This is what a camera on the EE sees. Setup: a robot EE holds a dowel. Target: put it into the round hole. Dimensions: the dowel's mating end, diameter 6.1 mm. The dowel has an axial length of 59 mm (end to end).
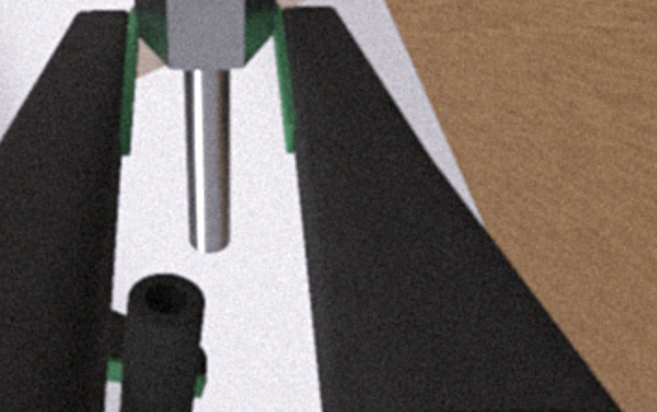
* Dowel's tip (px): (209, 237)
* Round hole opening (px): (166, 297)
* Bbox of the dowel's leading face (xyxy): [188, 222, 231, 253]
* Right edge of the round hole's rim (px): (188, 300)
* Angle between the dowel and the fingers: 90°

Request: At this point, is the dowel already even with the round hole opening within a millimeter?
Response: No
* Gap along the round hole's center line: 15.6 mm
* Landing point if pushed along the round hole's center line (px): (200, 319)
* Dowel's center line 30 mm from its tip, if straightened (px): (231, 55)

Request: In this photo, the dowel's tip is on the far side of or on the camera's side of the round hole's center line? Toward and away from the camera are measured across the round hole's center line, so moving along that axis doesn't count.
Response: Camera's side

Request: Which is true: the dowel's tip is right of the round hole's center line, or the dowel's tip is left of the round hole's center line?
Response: Right

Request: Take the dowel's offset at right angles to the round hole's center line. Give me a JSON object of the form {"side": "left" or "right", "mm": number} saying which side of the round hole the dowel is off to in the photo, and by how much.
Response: {"side": "right", "mm": 5.3}

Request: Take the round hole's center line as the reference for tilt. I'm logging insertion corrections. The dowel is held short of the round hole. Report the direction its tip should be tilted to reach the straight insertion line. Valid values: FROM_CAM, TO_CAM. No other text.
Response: TO_CAM

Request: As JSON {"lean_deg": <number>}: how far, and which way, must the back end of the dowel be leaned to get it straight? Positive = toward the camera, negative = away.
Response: {"lean_deg": -6}
